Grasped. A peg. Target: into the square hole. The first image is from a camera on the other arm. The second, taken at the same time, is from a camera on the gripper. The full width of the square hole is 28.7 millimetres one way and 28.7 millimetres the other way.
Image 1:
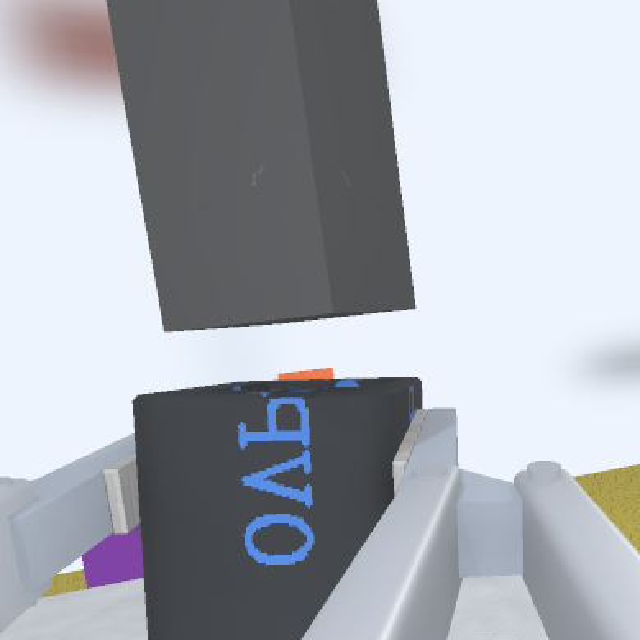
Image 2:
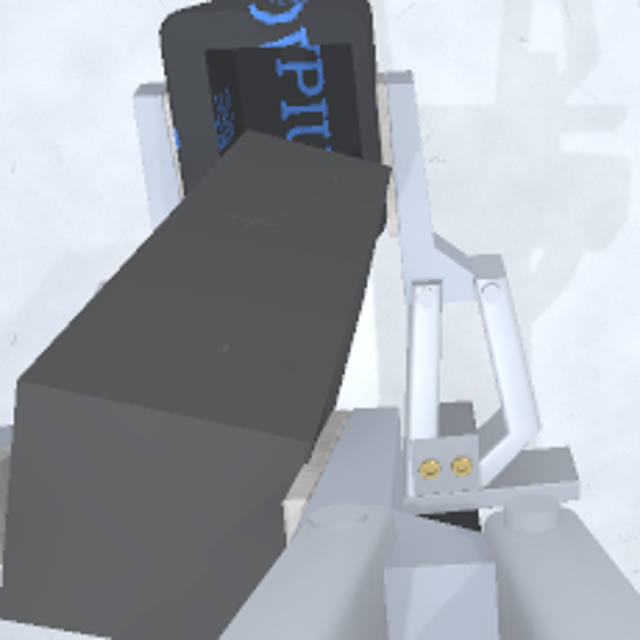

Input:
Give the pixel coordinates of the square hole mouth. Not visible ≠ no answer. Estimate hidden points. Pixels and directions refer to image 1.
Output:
(317, 383)

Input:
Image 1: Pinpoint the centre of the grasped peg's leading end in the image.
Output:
(301, 319)

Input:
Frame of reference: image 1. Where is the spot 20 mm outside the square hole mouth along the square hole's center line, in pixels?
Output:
(312, 279)

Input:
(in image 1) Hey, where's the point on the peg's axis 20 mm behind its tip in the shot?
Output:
(283, 195)

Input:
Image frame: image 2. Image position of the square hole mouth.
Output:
(287, 120)

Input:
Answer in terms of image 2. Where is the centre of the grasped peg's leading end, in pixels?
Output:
(307, 217)

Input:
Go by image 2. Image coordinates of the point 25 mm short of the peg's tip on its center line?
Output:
(288, 256)

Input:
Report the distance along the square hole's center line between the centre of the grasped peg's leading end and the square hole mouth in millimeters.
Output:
11.5 mm

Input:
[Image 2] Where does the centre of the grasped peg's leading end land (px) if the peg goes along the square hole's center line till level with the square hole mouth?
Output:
(310, 205)

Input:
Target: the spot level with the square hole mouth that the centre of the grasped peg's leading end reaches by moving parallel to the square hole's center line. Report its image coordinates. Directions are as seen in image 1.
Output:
(305, 389)

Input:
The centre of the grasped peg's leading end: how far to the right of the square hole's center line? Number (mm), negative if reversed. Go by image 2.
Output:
3.3

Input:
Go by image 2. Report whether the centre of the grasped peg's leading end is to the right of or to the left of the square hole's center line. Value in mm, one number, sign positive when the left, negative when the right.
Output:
-3.3

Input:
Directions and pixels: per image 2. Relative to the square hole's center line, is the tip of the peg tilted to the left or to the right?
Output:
right

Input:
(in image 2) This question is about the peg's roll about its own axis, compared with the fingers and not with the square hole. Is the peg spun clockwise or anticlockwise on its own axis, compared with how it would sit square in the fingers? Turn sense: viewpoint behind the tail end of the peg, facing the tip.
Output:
clockwise

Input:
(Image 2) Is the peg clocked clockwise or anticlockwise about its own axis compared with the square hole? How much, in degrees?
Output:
17° clockwise

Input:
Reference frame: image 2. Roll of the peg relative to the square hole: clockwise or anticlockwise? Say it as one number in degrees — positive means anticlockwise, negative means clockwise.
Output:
-17

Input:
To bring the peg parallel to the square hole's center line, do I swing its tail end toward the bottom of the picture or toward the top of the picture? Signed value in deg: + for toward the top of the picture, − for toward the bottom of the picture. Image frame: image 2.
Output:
3

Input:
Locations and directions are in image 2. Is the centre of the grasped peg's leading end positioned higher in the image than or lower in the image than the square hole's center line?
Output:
lower

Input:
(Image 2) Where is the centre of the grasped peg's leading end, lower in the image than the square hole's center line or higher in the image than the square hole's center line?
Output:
lower
